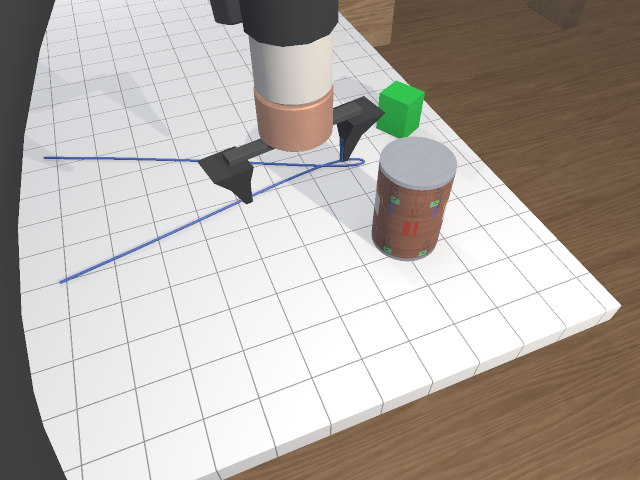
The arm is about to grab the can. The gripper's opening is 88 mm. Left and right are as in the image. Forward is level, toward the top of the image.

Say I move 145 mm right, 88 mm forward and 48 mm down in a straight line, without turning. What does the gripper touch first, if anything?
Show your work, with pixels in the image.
Path of the gripper's tip: (298, 180) to (442, 157)
Height above the table: 137 mm to 88 mm
After 97 mm, a finger hits the can at (419, 149).
Answer: The can
